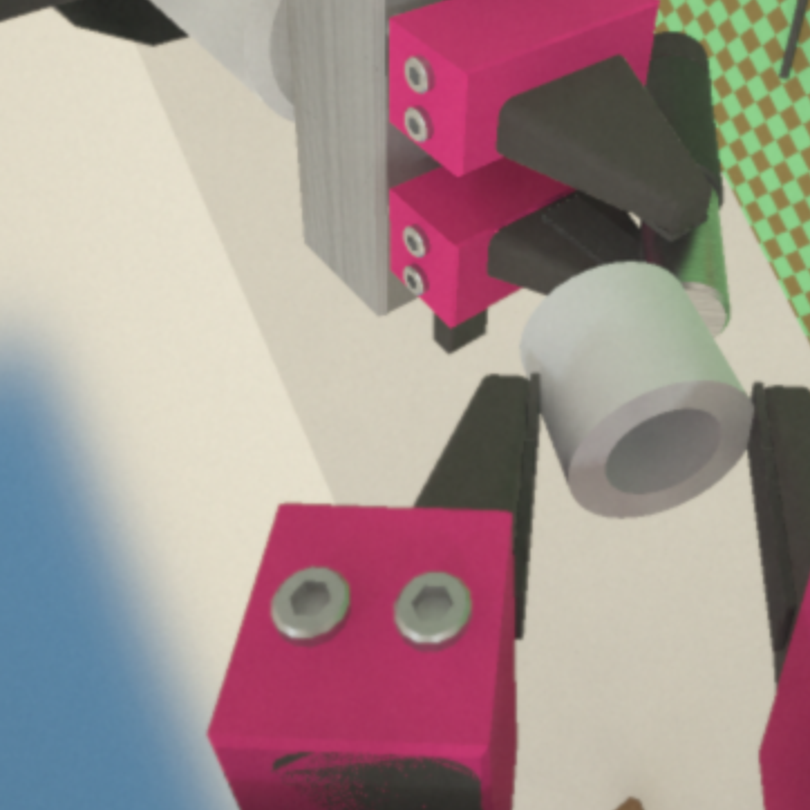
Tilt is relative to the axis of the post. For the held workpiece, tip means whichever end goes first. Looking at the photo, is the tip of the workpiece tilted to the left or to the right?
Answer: To the left.
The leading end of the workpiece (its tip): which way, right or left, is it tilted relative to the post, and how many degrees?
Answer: Left, 20°
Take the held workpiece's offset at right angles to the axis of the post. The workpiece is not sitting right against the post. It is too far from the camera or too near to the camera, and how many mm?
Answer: Too near to the camera, by 10 mm.
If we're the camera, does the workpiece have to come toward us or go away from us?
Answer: away from us
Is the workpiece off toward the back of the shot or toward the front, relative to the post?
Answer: Toward the front
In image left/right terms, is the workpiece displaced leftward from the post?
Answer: Yes
